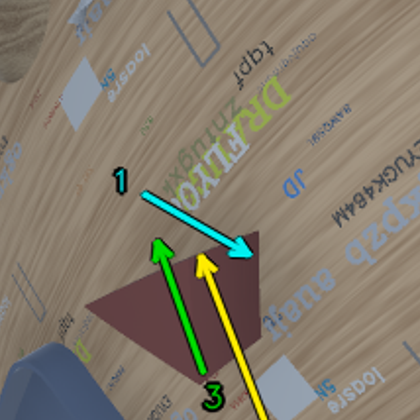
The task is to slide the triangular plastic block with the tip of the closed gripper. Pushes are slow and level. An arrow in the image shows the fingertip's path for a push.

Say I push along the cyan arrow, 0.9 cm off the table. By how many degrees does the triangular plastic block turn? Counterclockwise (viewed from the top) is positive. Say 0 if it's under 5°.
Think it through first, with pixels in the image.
The push goes from [144, 194] to [248, 254].
In the image, it goes mostly right.
The center of mass is at [188, 297]. Projected to the push's height, it's at [208, 287].
The push's line passes above the center of mass.
Pushing right, above the center of mass, turns it clockwise.
Answer: -23
